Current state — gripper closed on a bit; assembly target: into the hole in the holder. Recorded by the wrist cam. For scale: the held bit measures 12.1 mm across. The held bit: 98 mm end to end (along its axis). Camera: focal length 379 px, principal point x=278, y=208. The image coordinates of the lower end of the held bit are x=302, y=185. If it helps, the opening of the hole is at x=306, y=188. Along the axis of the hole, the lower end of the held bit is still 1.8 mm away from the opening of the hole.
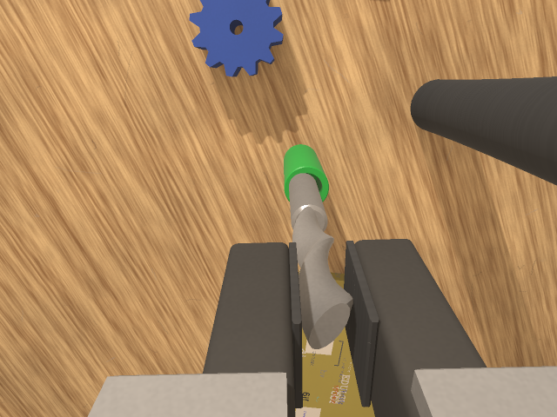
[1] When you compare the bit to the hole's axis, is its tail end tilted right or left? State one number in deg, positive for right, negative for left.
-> 0
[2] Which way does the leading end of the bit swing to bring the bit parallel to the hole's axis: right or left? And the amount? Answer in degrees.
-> 0°
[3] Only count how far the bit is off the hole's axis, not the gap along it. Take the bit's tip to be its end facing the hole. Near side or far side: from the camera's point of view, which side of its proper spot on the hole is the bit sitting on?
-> Near side
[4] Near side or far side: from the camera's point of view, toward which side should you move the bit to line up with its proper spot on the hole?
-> Far side
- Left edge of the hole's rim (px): x=291, y=191
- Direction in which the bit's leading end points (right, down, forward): [0.01, -0.33, 0.94]
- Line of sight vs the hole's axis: 16°
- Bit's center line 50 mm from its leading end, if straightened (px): x=310, y=229
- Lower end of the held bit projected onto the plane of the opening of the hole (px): x=302, y=184
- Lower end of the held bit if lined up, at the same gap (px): x=306, y=189
